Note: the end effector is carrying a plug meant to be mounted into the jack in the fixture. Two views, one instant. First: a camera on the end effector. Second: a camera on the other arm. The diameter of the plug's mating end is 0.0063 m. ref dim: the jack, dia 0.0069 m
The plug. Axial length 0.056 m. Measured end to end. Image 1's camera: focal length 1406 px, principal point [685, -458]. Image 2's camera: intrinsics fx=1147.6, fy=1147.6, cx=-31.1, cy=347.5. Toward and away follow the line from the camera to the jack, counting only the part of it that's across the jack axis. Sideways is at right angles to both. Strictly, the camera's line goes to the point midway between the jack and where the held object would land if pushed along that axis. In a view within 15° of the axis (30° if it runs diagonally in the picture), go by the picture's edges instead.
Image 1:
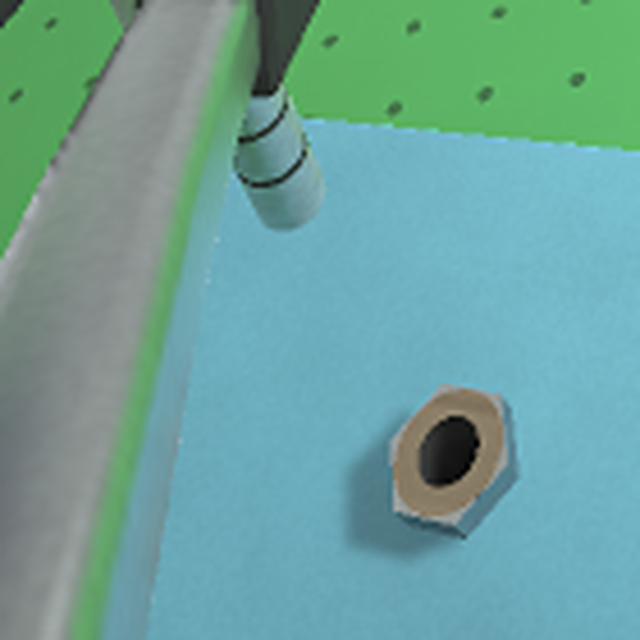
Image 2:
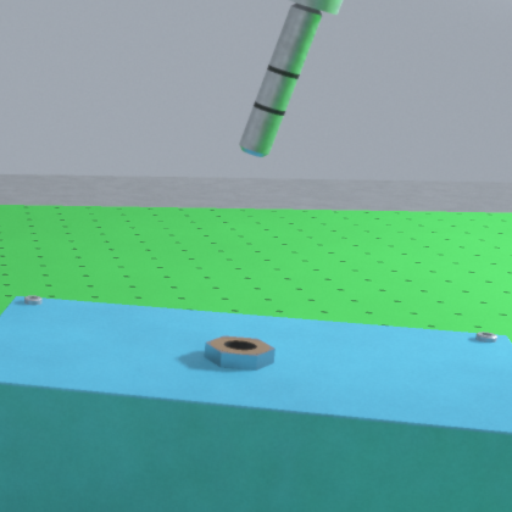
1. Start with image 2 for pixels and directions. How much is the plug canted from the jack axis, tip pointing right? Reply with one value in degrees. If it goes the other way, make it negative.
-15

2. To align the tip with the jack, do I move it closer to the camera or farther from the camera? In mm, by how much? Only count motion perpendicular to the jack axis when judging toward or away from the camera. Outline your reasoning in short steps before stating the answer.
Image 2: tip at [252, 153], jack at [240, 345]
Image 1: tip at [293, 201], jack at [448, 451]
Let g be the gap along the axis, d the offset away from image 2's camera, and s the offset to the right in image 2
s ≈ -1.1 mm
In image 2 it looks 39.1 mm out along the axis: 0.96 g + 0.29 d = 39.1
In image 1 it looks 3.1 mm across the axis (right is positive): 0.88 d + 0.48 s = 3.1
Solving: g = 39.5 mm, d = 4.1 mm
Answer: 4.1 mm closer
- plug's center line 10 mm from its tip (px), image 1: [268, 146]
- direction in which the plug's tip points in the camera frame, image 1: [0.04, 0.78, 0.63]
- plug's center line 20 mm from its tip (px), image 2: [289, 56]
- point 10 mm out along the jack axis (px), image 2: [244, 299]
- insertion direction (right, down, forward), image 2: [-0.02, 0.95, 0.30]
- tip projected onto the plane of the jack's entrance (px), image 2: [235, 339]
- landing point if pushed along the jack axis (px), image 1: [455, 407]

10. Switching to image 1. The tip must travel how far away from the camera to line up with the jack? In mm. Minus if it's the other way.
-3.0

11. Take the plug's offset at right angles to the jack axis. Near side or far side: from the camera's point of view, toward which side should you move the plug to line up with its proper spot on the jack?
Near side

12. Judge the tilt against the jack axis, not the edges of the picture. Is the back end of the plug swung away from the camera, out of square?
No

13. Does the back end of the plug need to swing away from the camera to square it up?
Yes
